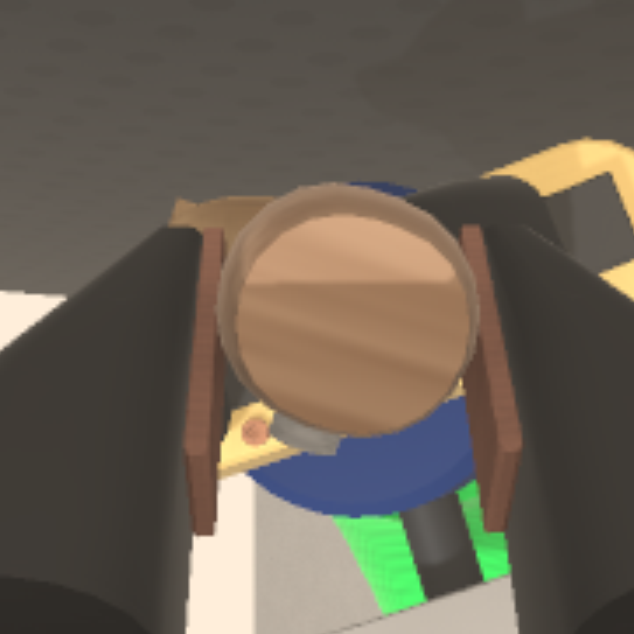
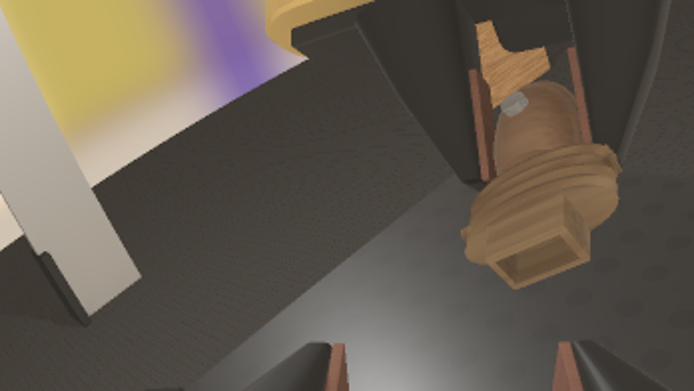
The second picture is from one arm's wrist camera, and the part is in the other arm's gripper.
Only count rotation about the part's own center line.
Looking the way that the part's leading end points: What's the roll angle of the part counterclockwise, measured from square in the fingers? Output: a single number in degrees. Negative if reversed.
-18.3
